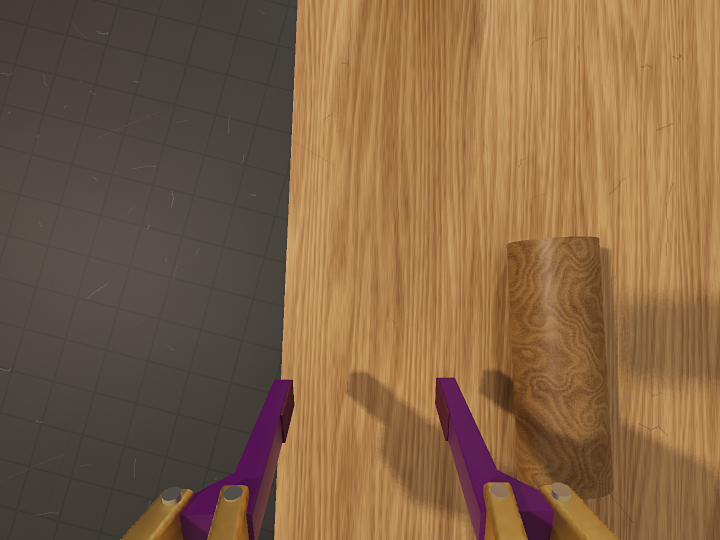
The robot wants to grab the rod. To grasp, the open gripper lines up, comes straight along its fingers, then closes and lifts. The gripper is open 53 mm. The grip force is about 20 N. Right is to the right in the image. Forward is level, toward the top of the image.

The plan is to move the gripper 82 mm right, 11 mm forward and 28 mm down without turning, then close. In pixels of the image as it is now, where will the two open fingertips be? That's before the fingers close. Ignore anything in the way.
(491, 352) and (613, 351)

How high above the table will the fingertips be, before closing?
14 mm

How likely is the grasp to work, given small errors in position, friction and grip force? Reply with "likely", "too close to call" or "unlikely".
likely

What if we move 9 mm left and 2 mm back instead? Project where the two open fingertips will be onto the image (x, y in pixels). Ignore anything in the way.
(269, 399) and (411, 397)

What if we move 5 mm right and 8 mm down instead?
(309, 387) and (444, 386)

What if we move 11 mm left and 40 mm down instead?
(283, 372) and (397, 371)

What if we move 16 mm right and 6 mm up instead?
(334, 396) and (481, 394)

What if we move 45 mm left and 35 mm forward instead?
(176, 298) and (316, 297)
